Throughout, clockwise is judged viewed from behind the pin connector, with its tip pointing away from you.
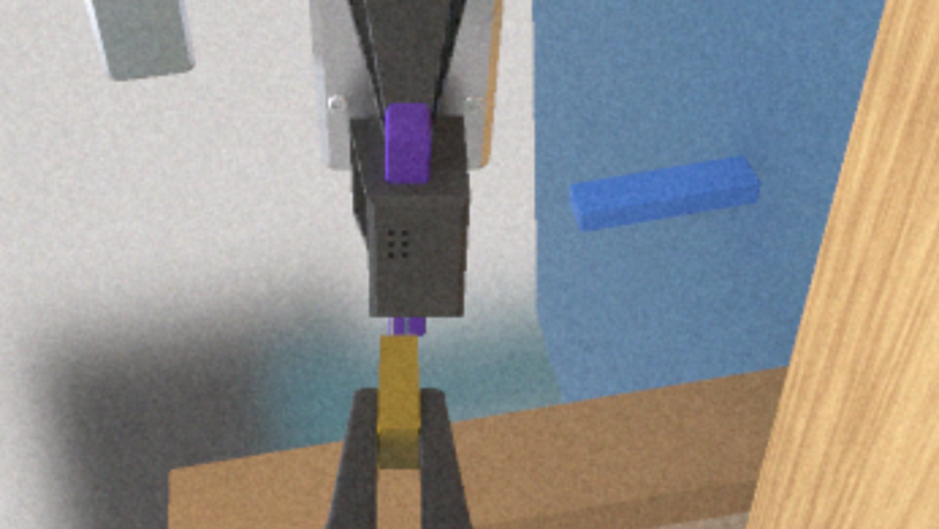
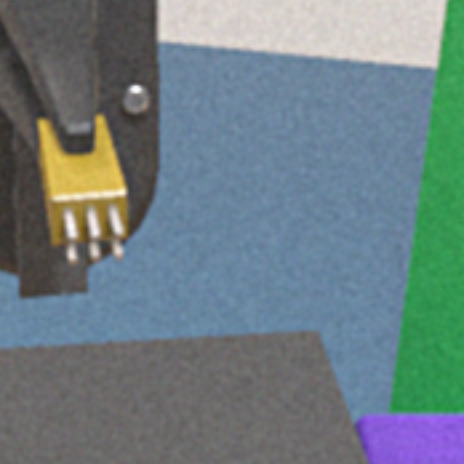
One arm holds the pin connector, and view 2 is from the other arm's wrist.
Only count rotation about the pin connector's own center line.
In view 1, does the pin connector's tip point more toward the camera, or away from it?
Away

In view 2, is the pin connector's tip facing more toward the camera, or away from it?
Toward

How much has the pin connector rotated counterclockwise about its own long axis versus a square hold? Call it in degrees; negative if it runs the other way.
0.0

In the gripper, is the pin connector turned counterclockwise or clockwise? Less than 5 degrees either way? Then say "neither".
neither
